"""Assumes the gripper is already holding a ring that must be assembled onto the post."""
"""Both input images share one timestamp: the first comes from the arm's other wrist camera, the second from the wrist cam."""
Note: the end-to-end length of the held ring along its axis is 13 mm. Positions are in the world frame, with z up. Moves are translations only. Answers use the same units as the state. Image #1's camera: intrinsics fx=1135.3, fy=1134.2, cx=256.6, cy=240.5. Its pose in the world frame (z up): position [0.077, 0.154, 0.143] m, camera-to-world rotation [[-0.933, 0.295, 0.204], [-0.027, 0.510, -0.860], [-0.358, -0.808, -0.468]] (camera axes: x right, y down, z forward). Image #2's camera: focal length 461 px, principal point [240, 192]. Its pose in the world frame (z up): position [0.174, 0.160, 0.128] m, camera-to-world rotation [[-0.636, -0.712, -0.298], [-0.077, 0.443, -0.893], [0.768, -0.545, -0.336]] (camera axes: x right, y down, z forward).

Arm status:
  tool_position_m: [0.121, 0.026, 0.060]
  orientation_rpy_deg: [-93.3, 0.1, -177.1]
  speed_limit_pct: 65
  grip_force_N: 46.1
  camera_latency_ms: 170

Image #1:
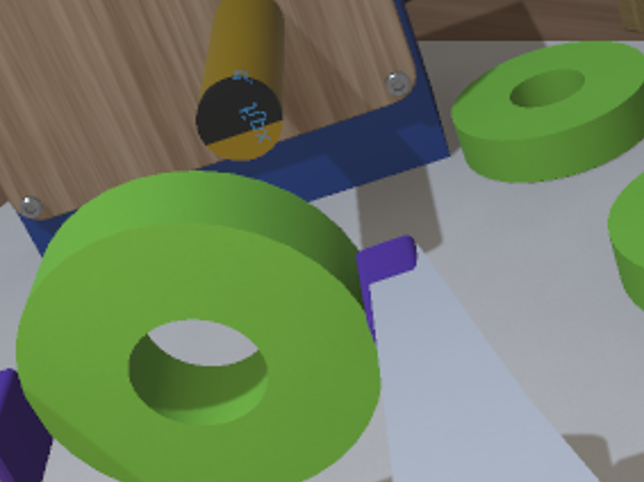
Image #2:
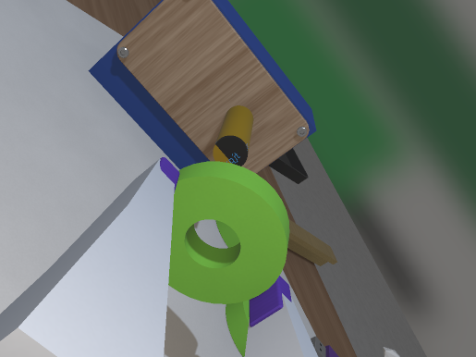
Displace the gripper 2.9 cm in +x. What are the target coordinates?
[0.150, 0.026, 0.060]

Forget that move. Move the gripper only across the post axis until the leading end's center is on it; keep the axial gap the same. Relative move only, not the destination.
[0.000, 0.000, -0.005]
